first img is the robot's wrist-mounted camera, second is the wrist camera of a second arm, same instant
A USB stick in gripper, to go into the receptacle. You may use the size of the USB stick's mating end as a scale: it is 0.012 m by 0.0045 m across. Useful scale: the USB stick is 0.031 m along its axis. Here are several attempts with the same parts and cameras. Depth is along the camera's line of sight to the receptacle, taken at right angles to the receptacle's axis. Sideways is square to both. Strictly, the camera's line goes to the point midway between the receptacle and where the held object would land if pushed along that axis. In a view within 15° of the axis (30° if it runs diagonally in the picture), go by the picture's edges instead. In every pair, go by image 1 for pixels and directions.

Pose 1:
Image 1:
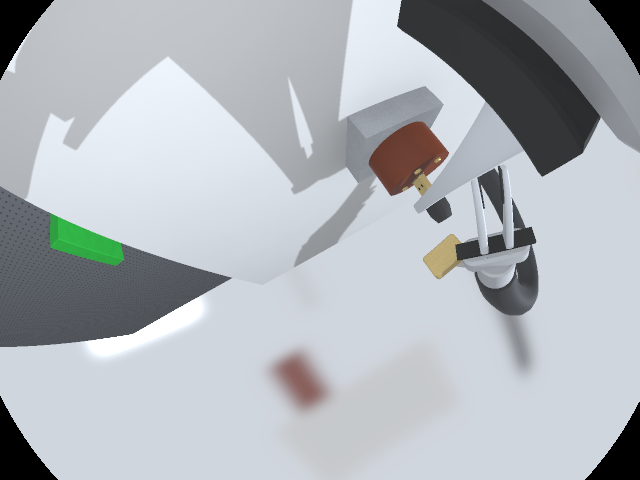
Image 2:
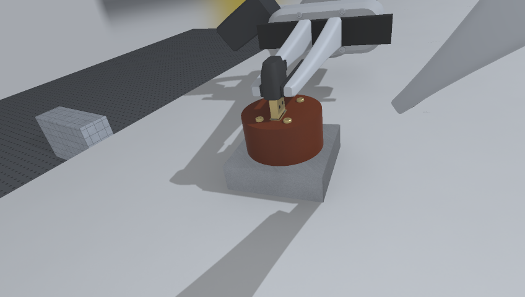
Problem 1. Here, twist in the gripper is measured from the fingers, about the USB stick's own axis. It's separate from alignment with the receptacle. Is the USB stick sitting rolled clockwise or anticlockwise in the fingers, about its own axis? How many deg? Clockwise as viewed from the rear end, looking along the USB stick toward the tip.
0.0°

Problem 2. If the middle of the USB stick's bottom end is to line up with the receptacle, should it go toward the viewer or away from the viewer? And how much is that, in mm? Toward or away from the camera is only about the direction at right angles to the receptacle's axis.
0 mm

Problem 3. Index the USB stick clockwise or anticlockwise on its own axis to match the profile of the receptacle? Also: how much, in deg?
0.0°
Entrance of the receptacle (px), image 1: [417, 177]
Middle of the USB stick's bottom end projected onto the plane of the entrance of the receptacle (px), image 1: [417, 177]

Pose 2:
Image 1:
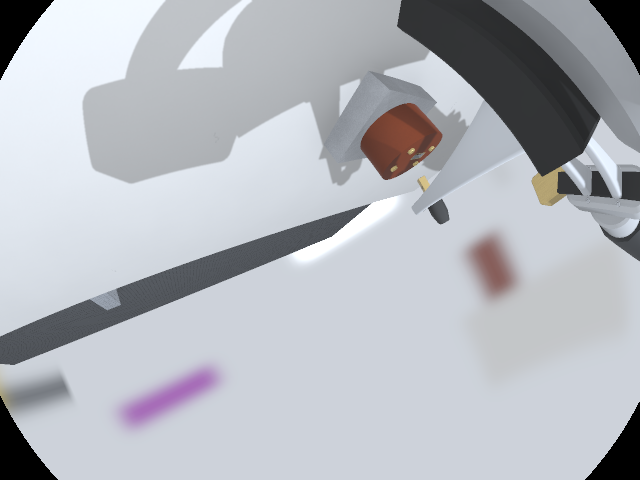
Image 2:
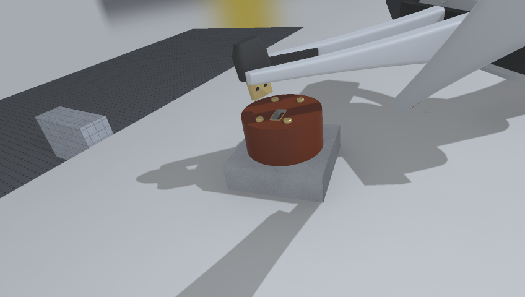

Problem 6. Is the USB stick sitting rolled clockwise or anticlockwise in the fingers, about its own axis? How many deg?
Anticlockwise, 21.9°

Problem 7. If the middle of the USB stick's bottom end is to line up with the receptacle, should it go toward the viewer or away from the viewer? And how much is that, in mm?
Toward, 4 mm

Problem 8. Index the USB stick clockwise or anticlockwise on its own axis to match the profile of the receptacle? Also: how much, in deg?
Anticlockwise, 36.6°
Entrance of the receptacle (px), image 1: [418, 156]
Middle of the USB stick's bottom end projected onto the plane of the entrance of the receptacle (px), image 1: [410, 163]

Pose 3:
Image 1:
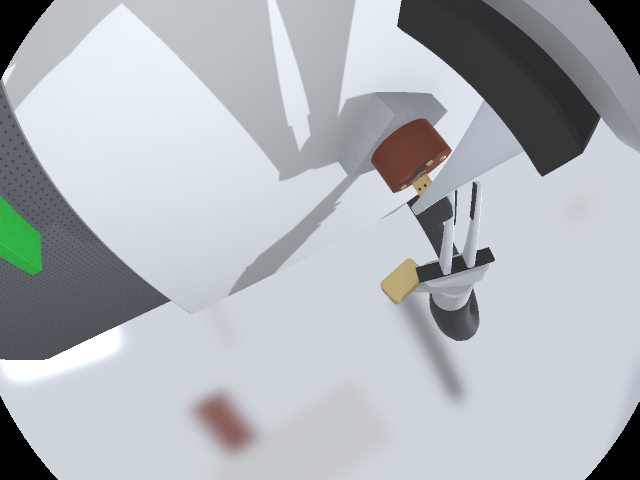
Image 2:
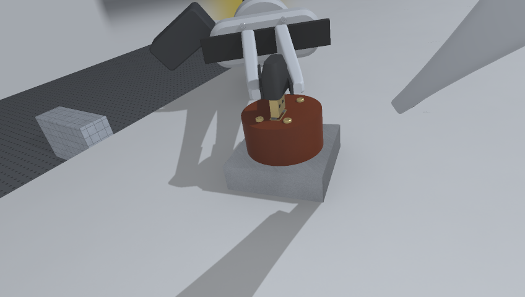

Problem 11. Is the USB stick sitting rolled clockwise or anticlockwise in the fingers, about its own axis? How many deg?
Clockwise, 24.2°

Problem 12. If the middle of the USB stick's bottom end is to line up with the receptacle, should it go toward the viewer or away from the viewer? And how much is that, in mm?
0 mm

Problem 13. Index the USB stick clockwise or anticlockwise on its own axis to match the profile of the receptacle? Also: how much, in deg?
Anticlockwise, 1.3°
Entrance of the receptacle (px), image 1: [417, 176]
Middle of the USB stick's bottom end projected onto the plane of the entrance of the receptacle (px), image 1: [417, 176]

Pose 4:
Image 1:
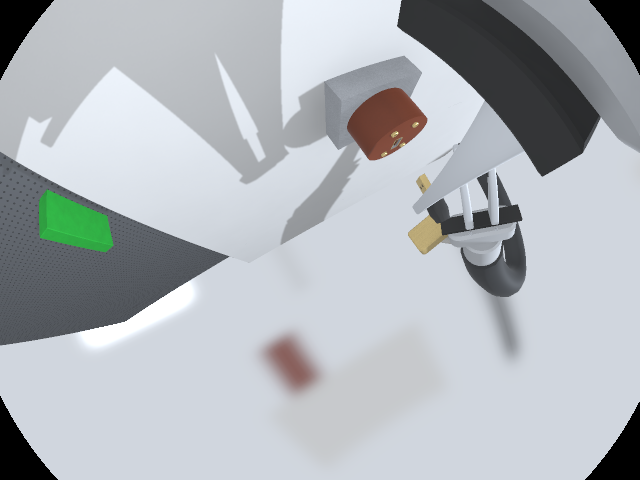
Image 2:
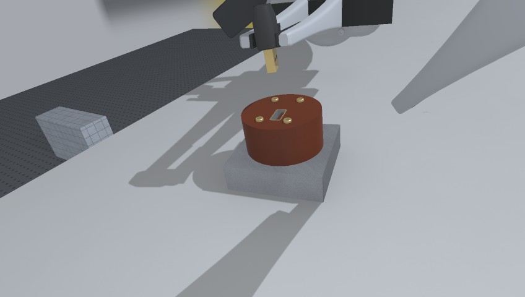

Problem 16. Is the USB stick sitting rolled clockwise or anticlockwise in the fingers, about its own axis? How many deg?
Anticlockwise, 11.2°

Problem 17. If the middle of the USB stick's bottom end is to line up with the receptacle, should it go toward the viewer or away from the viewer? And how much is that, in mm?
Toward, 2 mm

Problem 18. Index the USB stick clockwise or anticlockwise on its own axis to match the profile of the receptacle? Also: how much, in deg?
Clockwise, 11.3°
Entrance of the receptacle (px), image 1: [396, 143]
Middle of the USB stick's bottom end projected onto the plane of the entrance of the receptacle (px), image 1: [396, 144]

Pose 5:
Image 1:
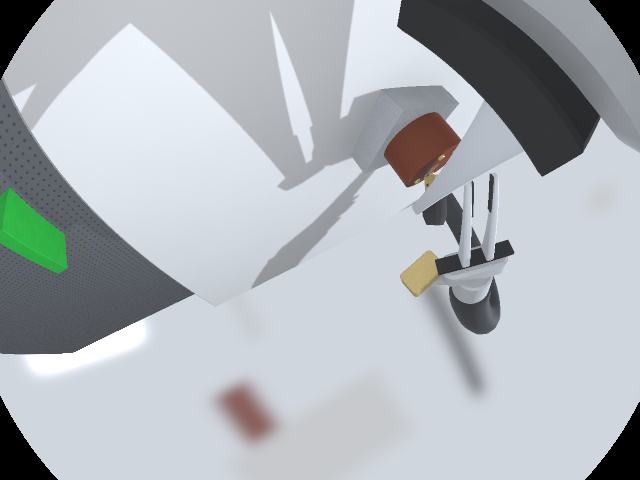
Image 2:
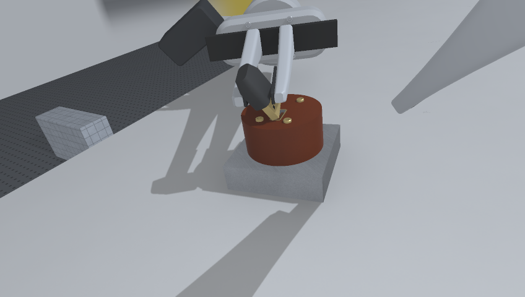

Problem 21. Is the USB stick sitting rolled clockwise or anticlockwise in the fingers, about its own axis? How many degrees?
Clockwise, 5.8°

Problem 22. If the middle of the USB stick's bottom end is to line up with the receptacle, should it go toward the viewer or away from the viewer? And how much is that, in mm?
Toward, 1 mm

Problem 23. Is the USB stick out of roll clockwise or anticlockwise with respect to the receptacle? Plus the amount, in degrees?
Anticlockwise, 6.4°
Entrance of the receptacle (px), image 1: [431, 170]
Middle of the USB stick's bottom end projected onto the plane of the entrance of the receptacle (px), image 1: [429, 172]

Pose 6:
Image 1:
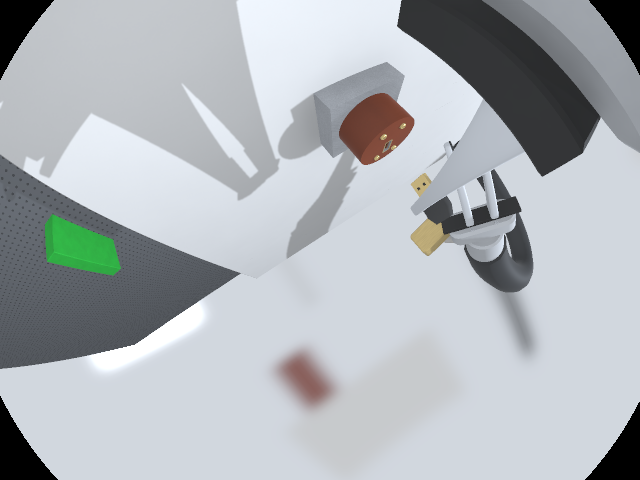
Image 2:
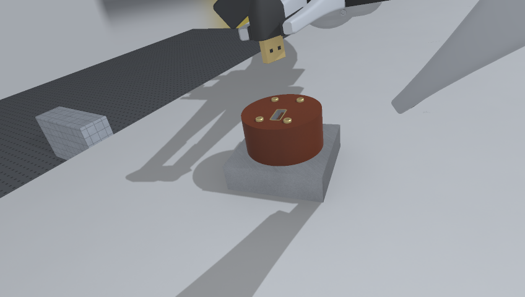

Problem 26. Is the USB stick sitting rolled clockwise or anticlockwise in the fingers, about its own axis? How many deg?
Clockwise, 31.4°

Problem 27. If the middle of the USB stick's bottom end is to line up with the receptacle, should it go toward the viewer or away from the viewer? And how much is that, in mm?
Away, 2 mm

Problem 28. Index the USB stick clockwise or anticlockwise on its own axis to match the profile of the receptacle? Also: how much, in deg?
Anticlockwise, 31.4°
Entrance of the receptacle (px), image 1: [387, 146]
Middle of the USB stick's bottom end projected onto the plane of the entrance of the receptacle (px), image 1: [388, 143]
